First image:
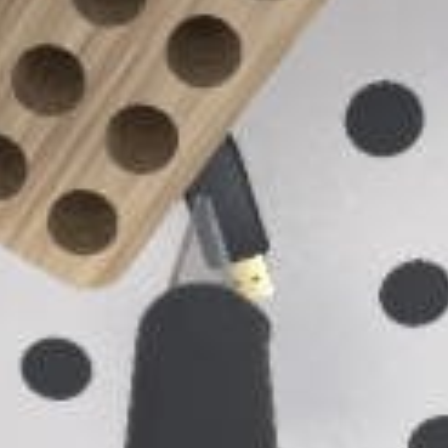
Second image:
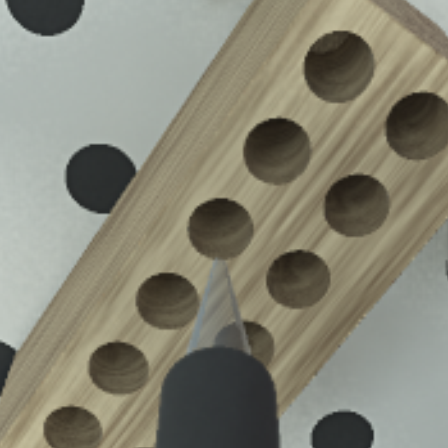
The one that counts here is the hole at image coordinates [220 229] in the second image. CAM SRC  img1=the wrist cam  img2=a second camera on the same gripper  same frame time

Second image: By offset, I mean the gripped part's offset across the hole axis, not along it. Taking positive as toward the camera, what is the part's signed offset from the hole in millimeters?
+11.8 mm
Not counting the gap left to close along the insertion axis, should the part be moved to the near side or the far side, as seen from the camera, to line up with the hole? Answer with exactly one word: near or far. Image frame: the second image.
far
